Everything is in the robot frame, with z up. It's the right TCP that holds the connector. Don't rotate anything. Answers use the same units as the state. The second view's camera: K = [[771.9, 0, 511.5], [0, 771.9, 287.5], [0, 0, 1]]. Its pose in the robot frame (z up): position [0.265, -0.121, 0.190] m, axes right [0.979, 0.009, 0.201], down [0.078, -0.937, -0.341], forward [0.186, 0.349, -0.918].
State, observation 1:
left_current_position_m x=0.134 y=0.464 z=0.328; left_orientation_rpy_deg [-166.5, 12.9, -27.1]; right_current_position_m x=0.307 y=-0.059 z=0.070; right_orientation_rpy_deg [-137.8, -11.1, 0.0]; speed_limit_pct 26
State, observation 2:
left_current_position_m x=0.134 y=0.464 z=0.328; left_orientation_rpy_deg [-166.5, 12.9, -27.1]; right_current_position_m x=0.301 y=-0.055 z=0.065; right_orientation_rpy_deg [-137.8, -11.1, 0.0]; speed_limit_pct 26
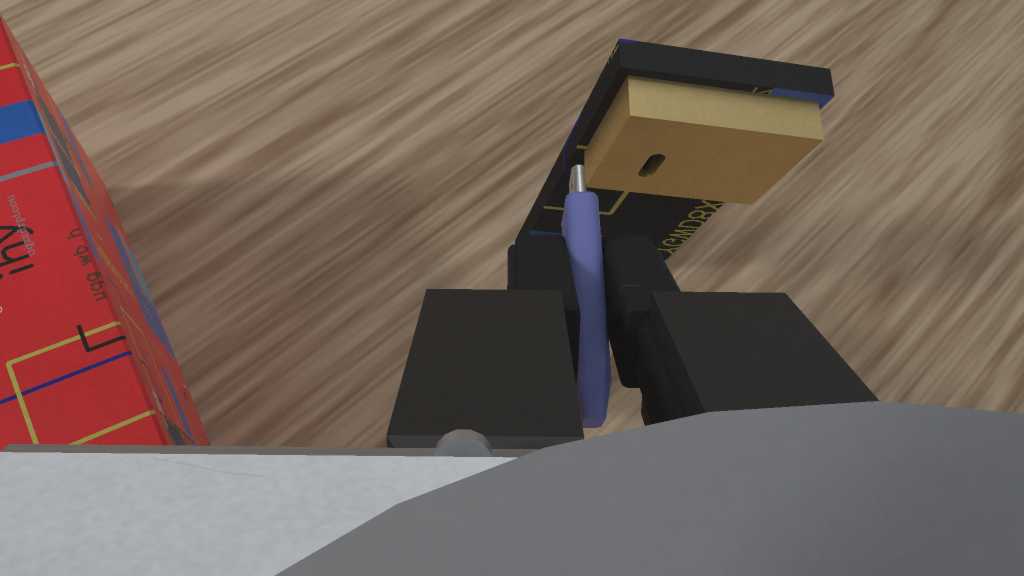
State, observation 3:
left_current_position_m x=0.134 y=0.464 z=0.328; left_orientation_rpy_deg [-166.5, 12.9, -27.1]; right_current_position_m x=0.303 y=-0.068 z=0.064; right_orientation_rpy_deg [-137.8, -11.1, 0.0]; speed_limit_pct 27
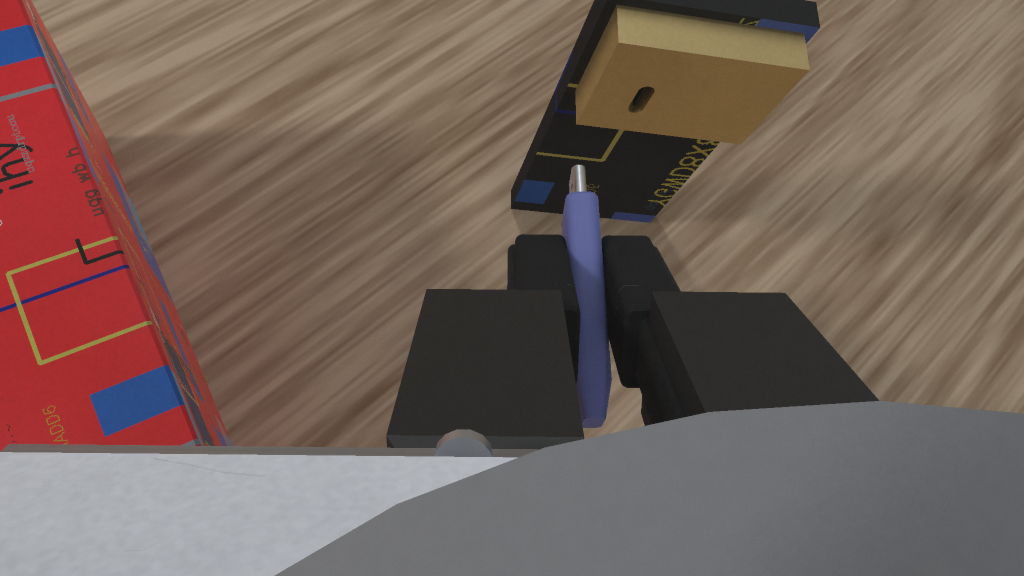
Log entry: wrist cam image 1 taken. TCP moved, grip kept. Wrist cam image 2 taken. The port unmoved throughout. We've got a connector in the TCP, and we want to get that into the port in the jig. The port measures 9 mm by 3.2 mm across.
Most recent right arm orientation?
[-137.8, -11.1, 0.0]

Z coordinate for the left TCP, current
0.328 m

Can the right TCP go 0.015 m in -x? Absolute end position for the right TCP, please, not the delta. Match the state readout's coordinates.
x=0.288 y=-0.068 z=0.064
